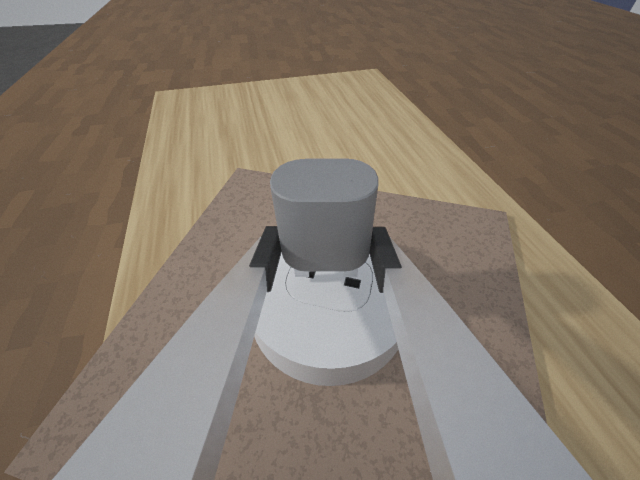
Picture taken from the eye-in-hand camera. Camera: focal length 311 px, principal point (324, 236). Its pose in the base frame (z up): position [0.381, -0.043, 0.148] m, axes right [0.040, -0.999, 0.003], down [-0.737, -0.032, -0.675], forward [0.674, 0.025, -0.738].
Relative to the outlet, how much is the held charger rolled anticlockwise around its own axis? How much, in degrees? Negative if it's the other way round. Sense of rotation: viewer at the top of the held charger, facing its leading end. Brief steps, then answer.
Across its leading end, its midline runs from (295, 274) to (356, 274)
Matched to the outlet, that would run from (297, 268) to (356, 280)
So it's rolled about 14° anticlockwise
Answer: 14

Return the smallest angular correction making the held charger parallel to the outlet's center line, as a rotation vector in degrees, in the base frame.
[1, -2, 0]

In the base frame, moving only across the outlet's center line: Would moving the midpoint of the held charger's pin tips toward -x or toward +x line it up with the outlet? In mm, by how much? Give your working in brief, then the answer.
Move to the right ≈ 1.7 mm, along [0.02, -1.00, 0.00]
Move further from the camera ≈ 1.2 mm, along [1.00, 0.02, 0.00]
x: 1.7 × 0.02 + 1.2 × 1.0 = 1.2 mm
Answer: +x, 1.2 mm

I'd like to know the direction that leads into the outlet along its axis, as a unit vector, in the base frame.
[0.00, 0.00, -1.00]

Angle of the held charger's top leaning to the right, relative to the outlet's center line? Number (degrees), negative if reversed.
-1

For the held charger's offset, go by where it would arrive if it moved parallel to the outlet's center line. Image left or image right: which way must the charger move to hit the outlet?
Image right

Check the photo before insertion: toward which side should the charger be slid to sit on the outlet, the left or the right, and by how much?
The right, 1.7 mm
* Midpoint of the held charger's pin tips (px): (326, 274)
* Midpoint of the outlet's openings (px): (329, 277)
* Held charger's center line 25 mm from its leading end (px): (325, 236)
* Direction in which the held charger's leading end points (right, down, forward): [0.02, 0.69, 0.72]
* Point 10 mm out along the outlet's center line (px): (330, 264)
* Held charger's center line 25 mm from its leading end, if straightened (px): (326, 237)
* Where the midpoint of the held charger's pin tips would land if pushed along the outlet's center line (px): (326, 279)
